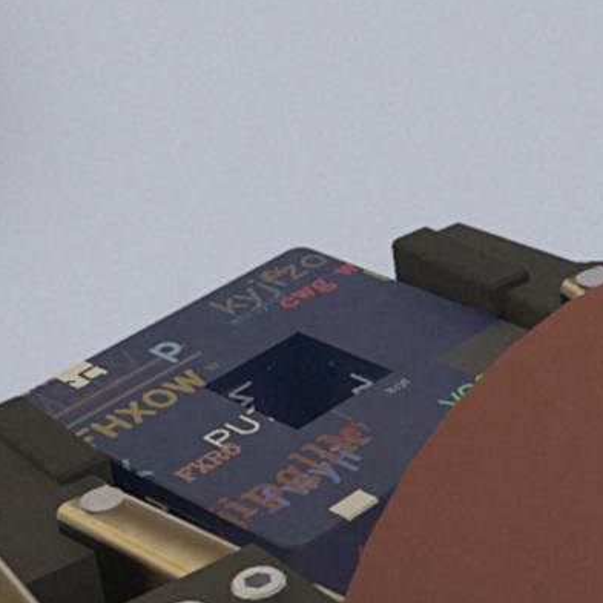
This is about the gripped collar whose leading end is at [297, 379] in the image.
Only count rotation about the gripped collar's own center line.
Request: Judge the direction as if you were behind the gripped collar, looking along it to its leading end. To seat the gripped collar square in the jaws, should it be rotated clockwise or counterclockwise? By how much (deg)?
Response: Counterclockwise, 10°
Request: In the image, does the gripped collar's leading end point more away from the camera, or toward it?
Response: Toward
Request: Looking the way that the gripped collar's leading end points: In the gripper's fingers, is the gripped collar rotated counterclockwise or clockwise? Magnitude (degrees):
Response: Clockwise, 10°
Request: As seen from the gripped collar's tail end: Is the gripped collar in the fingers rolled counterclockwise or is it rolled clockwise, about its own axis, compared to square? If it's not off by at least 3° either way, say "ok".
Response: Clockwise
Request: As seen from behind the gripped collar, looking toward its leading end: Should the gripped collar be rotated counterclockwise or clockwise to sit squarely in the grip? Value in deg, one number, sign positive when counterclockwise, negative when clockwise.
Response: 10
